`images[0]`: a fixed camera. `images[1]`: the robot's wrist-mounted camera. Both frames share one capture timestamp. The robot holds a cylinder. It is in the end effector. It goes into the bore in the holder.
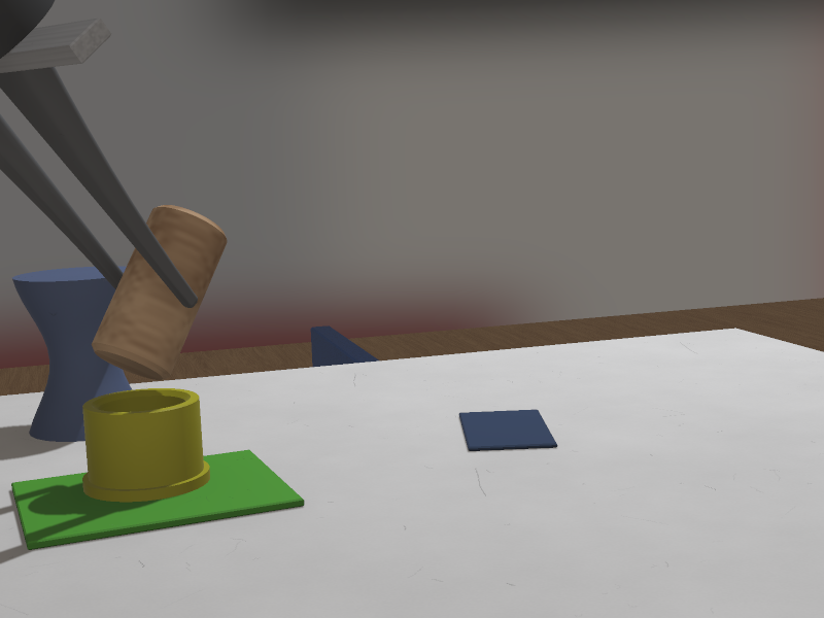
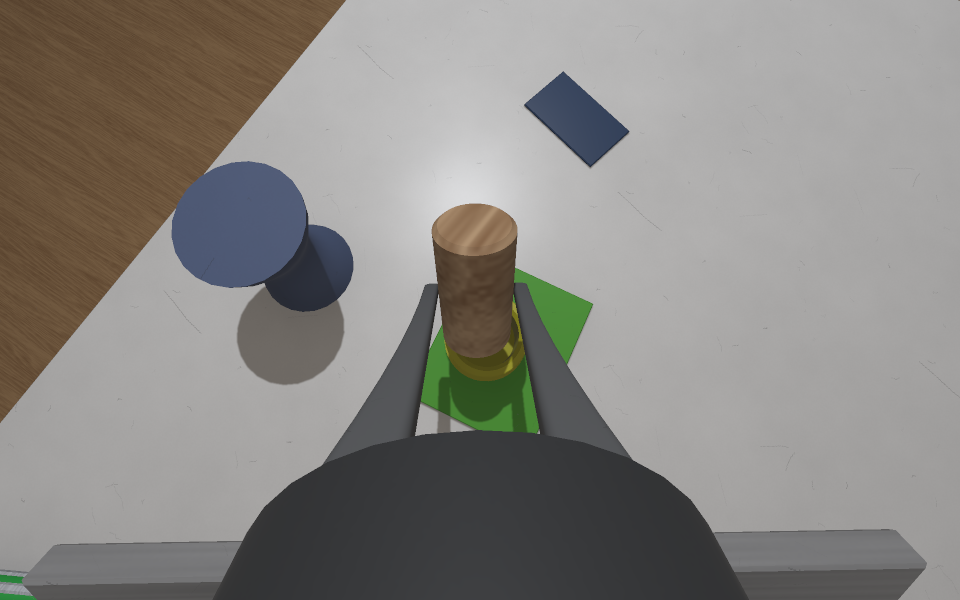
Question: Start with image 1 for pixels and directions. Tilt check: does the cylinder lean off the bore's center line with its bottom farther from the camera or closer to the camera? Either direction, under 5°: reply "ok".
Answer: closer

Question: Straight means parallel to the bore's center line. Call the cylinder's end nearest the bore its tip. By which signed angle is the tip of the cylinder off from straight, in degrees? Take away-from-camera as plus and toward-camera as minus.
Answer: -21°

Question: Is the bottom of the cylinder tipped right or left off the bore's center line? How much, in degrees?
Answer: left, 27°

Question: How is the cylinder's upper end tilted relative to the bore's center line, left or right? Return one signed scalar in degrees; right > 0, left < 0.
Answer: 27

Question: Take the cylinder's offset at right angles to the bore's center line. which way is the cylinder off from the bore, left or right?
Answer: left

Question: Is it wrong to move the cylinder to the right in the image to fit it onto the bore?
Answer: No

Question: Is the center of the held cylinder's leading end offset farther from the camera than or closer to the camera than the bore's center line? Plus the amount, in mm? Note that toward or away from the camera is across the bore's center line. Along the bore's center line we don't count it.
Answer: farther, 3.4 mm

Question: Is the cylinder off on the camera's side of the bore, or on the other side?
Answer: the other side

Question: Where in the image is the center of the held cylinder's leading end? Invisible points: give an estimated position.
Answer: (128, 365)

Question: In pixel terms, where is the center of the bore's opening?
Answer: (141, 400)

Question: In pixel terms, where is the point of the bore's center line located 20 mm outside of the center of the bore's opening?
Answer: (137, 344)

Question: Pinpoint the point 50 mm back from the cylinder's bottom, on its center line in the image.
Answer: (183, 240)

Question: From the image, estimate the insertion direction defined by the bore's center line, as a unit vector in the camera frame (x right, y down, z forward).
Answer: [0.04, 0.99, 0.15]

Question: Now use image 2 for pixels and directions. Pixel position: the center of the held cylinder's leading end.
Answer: (476, 333)

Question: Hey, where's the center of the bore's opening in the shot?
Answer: (487, 334)

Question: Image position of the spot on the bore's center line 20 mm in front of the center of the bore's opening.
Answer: (488, 329)

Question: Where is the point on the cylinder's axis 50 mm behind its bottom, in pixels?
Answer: (474, 241)

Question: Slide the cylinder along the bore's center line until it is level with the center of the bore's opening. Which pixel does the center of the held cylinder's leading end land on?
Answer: (476, 336)

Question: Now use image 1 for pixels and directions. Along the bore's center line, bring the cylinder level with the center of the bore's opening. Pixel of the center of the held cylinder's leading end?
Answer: (131, 399)

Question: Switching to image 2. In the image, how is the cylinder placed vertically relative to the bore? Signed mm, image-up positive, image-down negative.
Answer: -1.0 mm

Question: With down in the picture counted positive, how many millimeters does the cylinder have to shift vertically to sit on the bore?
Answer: -1.0 mm
